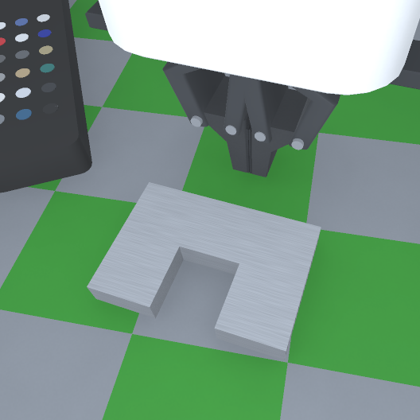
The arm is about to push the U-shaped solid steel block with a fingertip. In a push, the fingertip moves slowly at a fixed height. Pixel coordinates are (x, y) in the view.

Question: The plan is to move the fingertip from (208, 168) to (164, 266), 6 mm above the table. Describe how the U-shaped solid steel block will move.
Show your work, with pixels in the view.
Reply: In the view, it goes mostly down.
The center of mass is at (212, 257).
The push's line passes left of the center of mass.
Pushing down, left of the center of mass, turns it counterclockwise.
Answer: It slides, and turns counterclockwise by about 35° (seen from above).
